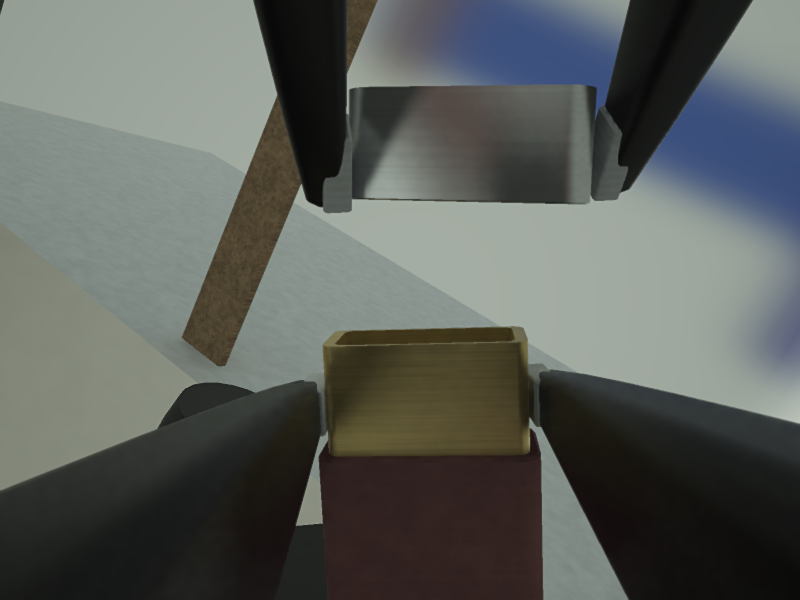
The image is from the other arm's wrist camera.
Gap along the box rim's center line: 26 mm
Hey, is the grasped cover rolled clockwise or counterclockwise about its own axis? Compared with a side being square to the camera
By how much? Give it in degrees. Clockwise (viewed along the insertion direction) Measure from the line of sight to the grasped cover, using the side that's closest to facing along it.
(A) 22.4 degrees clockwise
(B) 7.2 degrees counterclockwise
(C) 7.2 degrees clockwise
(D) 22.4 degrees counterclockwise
C
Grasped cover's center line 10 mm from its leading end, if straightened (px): [467, 148]
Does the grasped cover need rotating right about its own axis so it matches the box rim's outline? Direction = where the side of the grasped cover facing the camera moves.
Yes
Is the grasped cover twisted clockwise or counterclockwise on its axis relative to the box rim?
Clockwise
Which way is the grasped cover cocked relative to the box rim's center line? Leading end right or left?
Left
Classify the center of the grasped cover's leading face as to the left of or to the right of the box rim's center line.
Right
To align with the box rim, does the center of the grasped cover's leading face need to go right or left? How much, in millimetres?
Left, 9 mm
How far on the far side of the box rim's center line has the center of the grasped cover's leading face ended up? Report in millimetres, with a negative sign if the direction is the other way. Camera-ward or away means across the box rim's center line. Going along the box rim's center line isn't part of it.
1
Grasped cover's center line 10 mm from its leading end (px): [470, 148]
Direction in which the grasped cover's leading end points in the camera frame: [-0.02, 0.99, 0.15]
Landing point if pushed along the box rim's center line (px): [472, 333]
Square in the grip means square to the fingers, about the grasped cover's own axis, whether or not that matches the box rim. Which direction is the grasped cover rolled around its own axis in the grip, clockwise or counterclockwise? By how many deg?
Clockwise, 21.1 degrees
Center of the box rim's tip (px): [425, 335]
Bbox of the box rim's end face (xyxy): [319, 325, 529, 346]
